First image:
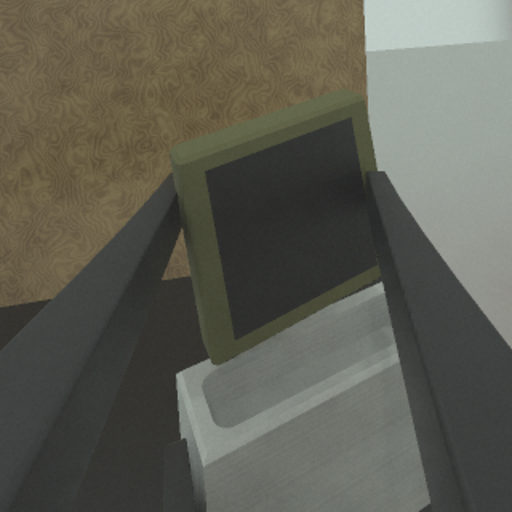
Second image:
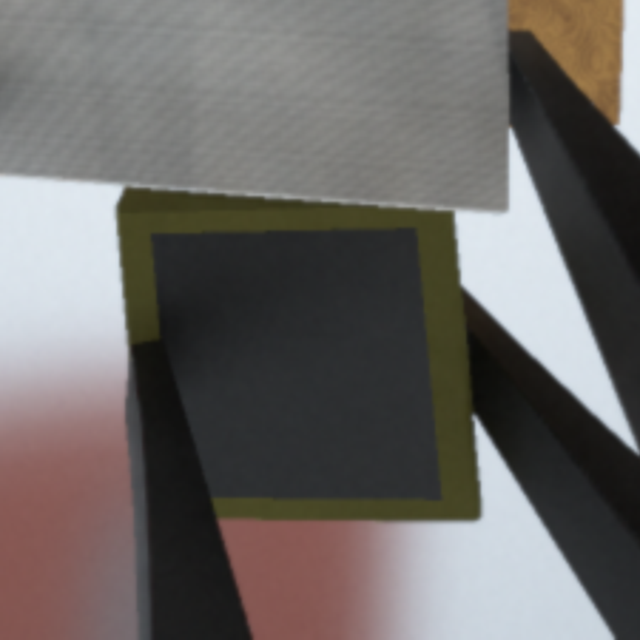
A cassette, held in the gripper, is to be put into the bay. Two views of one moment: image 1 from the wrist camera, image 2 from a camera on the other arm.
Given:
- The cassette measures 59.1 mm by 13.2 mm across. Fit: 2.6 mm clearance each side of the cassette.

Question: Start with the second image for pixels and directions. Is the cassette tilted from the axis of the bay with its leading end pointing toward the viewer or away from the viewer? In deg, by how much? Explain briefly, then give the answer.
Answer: Leading end at x=283, y=177
50 mm back along its center line: x=309, y=459
If it were straight, that would be at x=281, y=469
The difference has a component of 8.1 px away from the viewer
At about 5.07 px/mm, that's 8.1 / 5.07 = 1.6 mm
Its tail end leans asin(1.6 / 50) = 2° that way, so its leading end points toward the viewer
Answer: 2° toward

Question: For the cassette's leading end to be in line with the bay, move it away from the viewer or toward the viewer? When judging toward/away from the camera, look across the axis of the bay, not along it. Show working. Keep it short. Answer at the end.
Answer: The second image: leading end at x=283, y=177, bay at x=278, y=154
The first image: leading end at x=304, y=304, bay at x=319, y=350
Let g be the gap along the axis, d the offset away from the second image's camera, and s the offset to the right in the second image
s ≈ 1.0 mm
In the second image it looks 3.5 mm out along the axis: 0.88 g - 0.47 d = 3.5
In the first image it looks 10.9 mm out along the axis: 0.78 g + 0.6 d - 0.19 s = 10.9
Solving: g = 8.2 mm, d = 7.9 mm
Answer: Toward

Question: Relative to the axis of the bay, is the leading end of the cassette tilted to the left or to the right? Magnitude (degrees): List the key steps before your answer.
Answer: Leading end at x=283, y=177
50 mm back along its center line: x=309, y=459
If it were straight, that would be at x=281, y=469
The difference has a component of 27.7 px to the right
At about 5.67 px/mm, that's 27.7 / 5.67 = 4.9 mm
Its tail end leans asin(4.9 / 50) = 6° that way, so its leading end points to the left
Answer: 6° left

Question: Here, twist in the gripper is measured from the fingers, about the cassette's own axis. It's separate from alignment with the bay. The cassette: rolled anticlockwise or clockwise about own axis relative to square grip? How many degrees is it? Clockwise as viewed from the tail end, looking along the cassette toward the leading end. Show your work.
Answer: Across its leading end, its midline runs from x=129, y=181 to x=443, y=173
Square in the fingers, that would run from x=124, y=227 to x=424, y=133
So it's rolled about 26° anticlockwise
Answer: 26° anticlockwise

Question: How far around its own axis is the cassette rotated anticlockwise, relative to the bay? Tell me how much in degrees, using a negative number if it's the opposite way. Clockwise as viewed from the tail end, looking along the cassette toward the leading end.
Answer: 0

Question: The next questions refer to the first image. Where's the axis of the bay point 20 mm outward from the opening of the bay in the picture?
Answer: x=313, y=279

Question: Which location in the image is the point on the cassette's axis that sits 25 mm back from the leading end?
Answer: x=289, y=220

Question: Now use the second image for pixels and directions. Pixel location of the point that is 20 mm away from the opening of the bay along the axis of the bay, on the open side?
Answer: x=277, y=276

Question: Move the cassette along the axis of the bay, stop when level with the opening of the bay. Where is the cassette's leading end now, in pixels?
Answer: x=283, y=130

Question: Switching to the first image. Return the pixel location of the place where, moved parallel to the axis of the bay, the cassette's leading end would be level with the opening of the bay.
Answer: x=306, y=331

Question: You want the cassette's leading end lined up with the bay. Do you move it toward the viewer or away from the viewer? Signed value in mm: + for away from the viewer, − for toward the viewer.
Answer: -7.3
